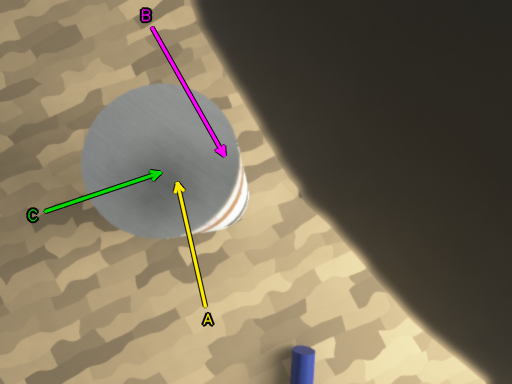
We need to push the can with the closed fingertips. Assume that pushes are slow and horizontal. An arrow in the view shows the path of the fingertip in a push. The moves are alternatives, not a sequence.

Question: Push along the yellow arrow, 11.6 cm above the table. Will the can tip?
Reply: Yes.

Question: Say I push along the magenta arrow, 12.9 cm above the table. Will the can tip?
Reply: Yes.
